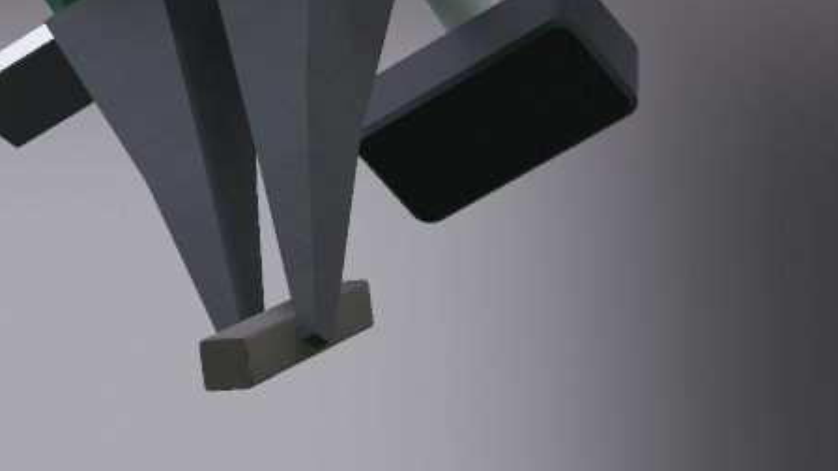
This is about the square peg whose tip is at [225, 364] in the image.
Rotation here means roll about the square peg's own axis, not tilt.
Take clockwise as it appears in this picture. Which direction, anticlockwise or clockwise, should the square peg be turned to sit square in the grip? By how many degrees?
anticlockwise, 23°
